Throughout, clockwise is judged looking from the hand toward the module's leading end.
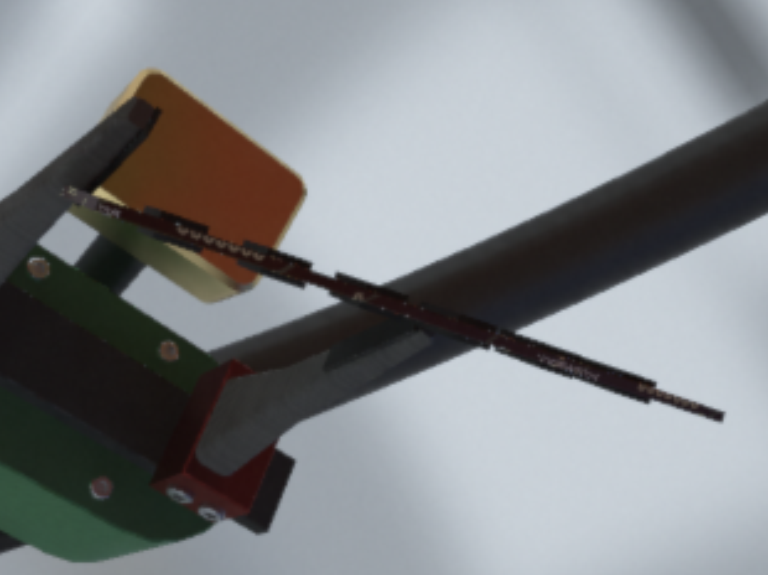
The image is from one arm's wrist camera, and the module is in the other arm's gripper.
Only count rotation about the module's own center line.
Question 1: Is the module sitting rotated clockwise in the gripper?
yes
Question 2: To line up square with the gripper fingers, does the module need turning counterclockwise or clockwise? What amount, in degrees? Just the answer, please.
16° counterclockwise
